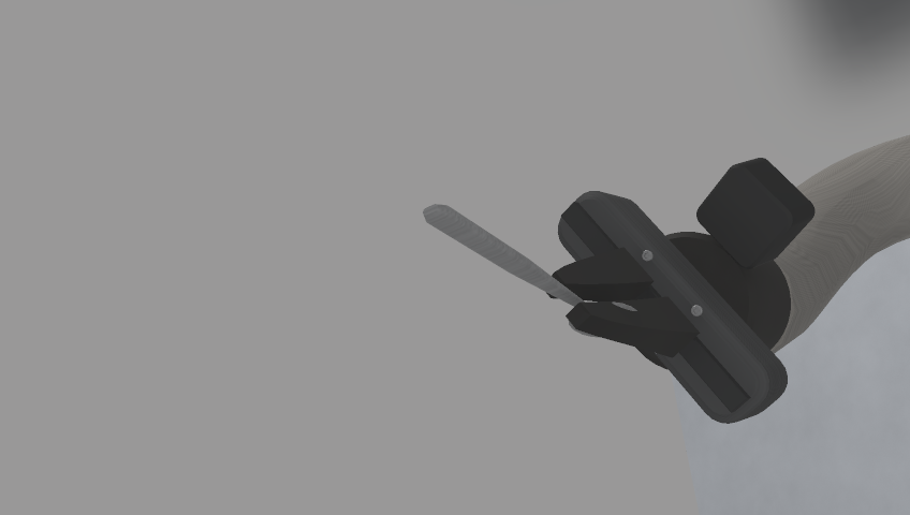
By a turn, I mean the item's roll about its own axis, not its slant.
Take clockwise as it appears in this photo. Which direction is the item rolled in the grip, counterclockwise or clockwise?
clockwise

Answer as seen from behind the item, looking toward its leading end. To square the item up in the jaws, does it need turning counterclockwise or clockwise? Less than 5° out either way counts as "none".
clockwise
